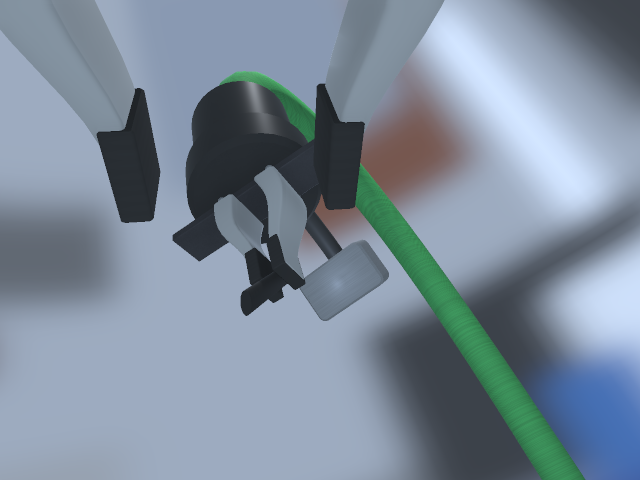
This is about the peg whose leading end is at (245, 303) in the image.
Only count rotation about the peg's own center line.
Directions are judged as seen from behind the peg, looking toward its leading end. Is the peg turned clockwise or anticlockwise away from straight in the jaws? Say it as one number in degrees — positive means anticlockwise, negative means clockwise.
29.4
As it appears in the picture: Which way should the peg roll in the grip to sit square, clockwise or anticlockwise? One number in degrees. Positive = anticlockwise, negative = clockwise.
29.4
